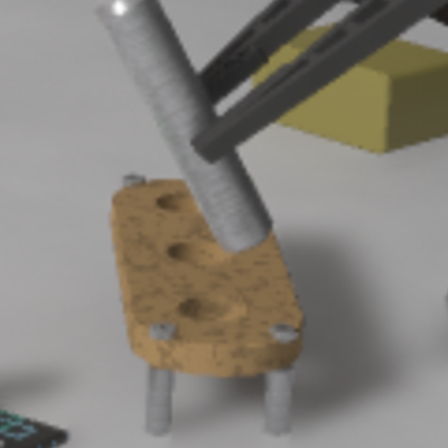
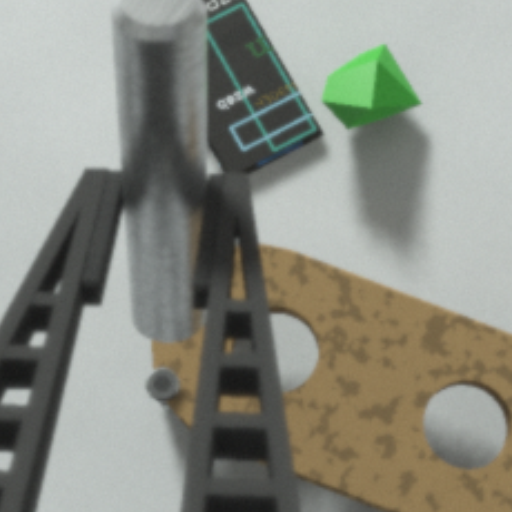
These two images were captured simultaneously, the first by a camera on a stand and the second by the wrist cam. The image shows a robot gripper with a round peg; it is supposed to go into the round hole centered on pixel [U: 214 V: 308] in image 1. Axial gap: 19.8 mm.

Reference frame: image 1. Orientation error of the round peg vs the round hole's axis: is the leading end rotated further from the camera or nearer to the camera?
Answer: further
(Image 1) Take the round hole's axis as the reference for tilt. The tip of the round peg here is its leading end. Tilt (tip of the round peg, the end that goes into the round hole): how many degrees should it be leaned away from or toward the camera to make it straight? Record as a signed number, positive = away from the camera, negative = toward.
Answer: -12.2°
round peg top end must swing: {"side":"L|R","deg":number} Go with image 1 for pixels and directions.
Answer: {"side":"R","deg":27.5}
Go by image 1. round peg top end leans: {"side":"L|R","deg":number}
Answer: {"side":"L","deg":27.5}
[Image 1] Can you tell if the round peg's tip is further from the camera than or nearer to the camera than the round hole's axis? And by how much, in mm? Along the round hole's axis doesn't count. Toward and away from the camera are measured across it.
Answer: 14.1 mm nearer
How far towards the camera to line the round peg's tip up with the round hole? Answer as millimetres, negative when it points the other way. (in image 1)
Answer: -14.1
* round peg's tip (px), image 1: [249, 239]
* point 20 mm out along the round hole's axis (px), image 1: [220, 213]
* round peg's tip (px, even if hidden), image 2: [169, 318]
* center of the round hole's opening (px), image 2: [275, 349]
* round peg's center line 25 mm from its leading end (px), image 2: [165, 198]
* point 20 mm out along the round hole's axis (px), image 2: [272, 327]
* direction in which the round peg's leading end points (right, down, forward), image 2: [-0.06, 0.69, 0.72]
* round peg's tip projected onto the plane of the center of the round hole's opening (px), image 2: [181, 341]
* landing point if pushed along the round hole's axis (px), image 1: [243, 335]
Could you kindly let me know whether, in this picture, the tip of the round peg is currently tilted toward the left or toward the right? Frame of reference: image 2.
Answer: The tip is tilted toward the left.
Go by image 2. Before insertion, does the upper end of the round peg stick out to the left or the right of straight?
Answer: right
